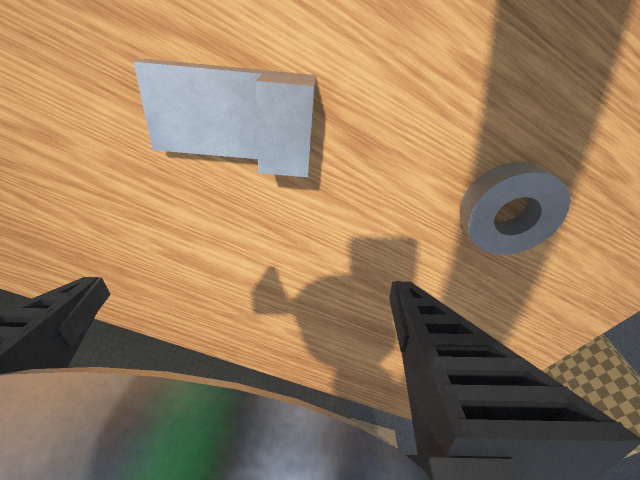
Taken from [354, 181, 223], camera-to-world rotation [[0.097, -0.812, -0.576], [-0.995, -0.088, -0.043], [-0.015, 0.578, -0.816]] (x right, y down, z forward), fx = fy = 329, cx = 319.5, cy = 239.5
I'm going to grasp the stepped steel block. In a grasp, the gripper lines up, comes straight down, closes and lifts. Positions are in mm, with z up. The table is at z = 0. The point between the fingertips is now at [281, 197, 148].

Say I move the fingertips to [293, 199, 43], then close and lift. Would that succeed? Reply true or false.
false
